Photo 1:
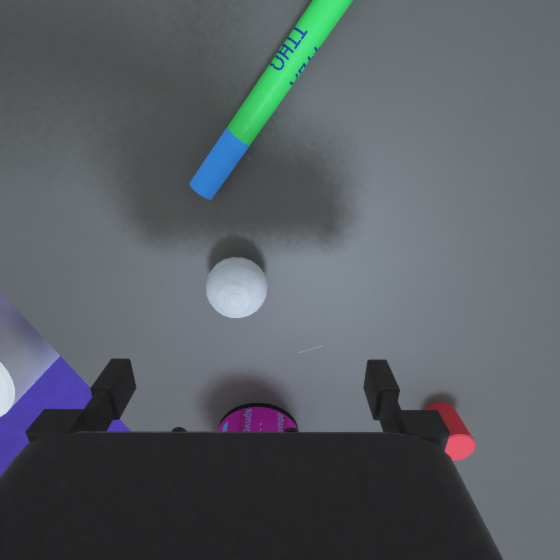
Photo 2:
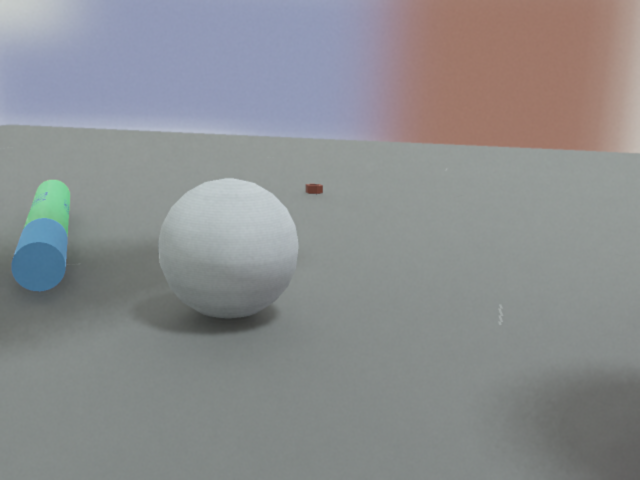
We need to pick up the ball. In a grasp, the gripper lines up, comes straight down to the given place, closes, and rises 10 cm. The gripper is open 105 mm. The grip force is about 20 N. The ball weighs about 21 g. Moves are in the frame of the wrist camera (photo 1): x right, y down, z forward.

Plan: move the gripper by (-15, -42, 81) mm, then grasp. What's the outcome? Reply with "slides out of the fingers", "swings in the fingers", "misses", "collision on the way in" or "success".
success

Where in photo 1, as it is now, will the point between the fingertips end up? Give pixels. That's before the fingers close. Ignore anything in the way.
(238, 281)

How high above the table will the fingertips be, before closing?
11 mm

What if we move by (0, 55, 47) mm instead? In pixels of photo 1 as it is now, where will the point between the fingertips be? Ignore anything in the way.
(256, 444)

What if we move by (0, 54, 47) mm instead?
(256, 443)

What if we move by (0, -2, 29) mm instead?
(254, 355)

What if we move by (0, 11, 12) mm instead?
(251, 390)

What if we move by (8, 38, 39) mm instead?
(269, 422)

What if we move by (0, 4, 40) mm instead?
(255, 361)

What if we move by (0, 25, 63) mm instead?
(258, 385)

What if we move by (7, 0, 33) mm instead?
(268, 357)
